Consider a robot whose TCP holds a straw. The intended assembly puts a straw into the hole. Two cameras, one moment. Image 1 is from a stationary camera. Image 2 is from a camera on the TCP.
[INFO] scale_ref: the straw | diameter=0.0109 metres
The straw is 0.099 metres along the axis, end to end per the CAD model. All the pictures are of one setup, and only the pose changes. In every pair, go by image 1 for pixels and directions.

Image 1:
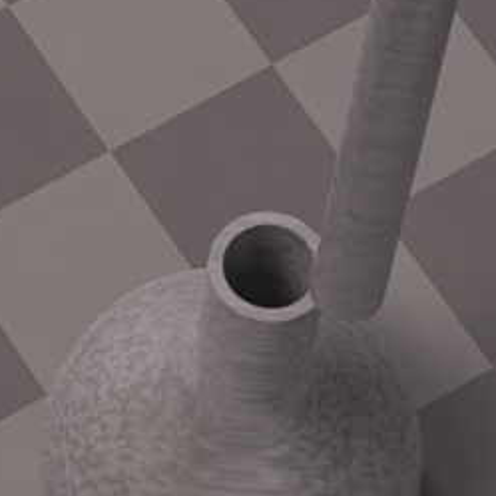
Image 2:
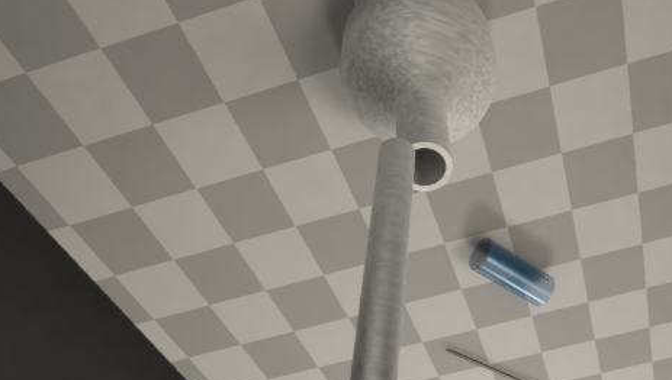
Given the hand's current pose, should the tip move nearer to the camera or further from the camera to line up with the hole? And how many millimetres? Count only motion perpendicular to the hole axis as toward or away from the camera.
further, 4.2 mm
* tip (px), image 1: [346, 290]
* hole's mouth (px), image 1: [269, 266]
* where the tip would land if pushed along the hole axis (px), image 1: [342, 309]

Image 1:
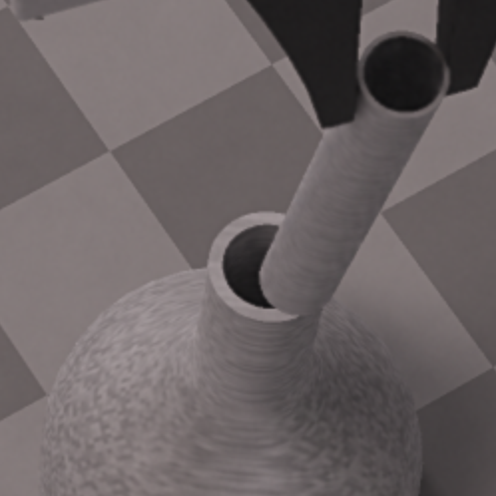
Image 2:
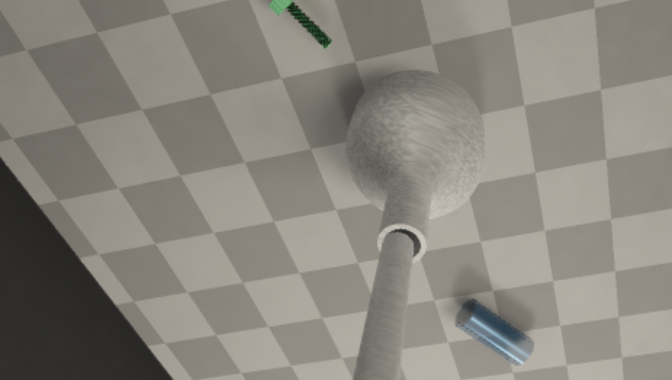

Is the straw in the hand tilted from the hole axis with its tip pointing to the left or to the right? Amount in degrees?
left, 3.9°

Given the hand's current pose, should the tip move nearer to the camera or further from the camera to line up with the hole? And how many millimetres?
further, 8.1 mm
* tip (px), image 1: [297, 279]
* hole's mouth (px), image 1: [269, 266]
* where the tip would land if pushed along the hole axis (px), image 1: [288, 321]

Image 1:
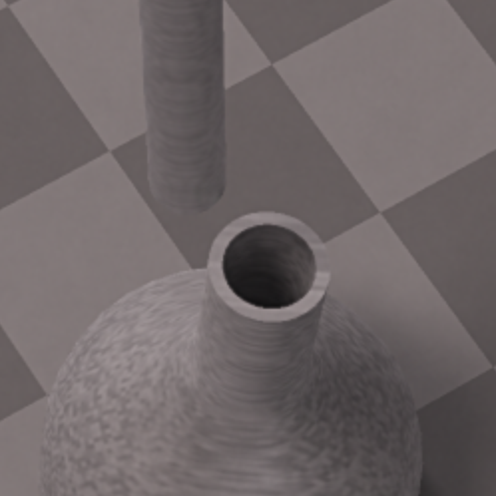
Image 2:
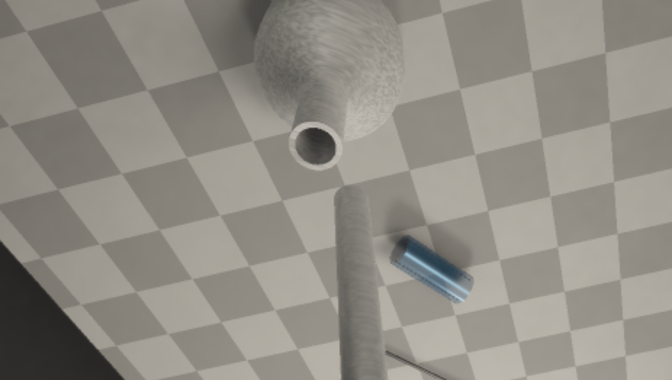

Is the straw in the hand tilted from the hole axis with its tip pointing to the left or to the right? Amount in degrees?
right, 4.7°
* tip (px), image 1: [187, 179]
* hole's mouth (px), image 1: [269, 266]
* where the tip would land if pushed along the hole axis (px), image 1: [175, 258]

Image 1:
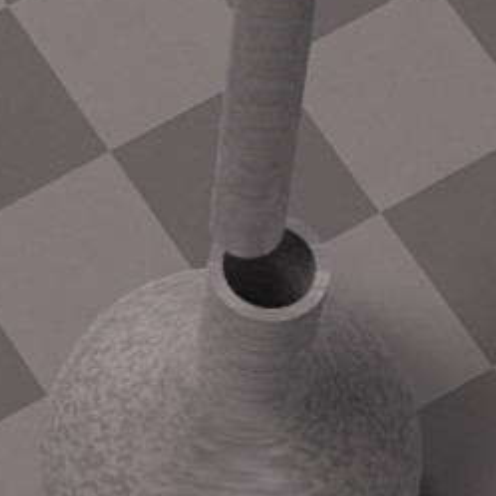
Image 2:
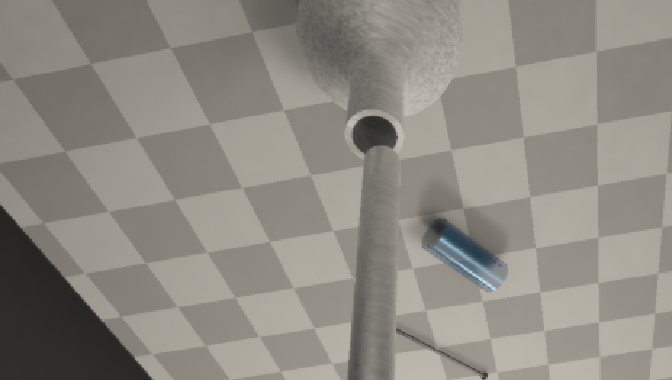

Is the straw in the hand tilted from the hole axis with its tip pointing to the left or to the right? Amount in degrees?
right, 1.9°

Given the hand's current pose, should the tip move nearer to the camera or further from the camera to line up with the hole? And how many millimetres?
nearer, 3.0 mm
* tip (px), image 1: [247, 225]
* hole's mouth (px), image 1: [269, 266]
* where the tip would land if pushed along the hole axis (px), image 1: [243, 242]
